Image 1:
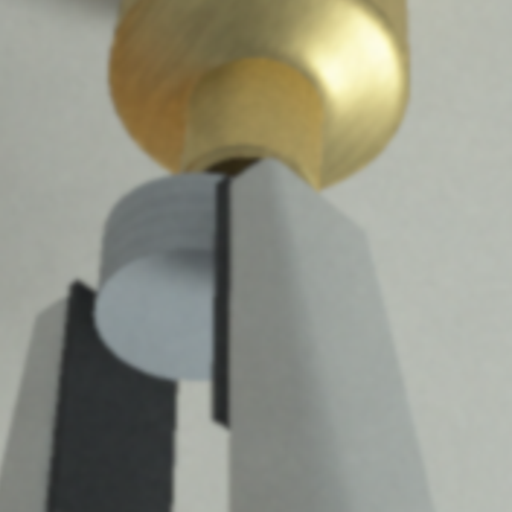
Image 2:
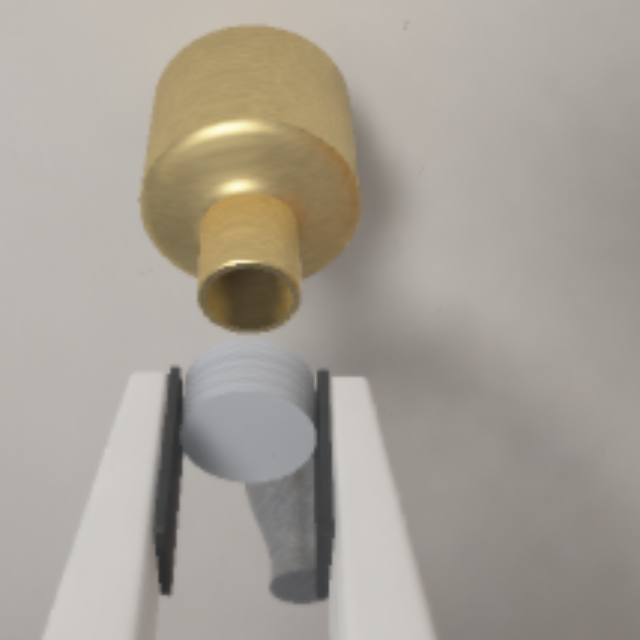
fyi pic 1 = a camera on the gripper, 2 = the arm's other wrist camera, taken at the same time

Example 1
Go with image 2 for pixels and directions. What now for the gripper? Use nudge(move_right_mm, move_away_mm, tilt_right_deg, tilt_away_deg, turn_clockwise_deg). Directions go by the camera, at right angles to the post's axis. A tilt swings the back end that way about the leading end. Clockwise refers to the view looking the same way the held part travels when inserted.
nudge(-0.3, -7.0, 1, 4, 0)
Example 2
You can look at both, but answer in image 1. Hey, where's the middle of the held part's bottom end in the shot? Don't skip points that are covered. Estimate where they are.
(196, 240)
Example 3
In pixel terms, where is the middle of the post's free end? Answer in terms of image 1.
(247, 201)
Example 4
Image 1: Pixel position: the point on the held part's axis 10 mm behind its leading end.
(194, 306)
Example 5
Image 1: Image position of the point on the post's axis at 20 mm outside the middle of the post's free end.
(237, 321)
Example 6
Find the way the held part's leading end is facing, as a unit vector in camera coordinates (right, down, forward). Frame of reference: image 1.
[0.00, -0.69, 0.72]
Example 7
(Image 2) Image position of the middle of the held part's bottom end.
(249, 385)
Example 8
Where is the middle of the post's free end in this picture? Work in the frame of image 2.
(249, 299)
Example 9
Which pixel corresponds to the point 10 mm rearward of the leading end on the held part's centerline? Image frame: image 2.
(248, 431)
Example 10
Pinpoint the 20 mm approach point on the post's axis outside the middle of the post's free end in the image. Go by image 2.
(247, 392)
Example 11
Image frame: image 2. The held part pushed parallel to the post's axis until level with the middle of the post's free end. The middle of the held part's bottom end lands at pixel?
(250, 329)
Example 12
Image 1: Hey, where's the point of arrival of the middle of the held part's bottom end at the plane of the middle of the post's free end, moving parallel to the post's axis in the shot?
(205, 167)
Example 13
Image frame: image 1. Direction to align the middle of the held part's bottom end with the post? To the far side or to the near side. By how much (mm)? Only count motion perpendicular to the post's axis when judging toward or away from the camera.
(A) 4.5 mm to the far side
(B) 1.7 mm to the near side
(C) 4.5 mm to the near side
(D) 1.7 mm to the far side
A
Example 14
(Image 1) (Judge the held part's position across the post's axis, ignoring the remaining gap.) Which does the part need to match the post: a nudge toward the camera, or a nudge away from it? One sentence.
It needs a nudge away from the camera.
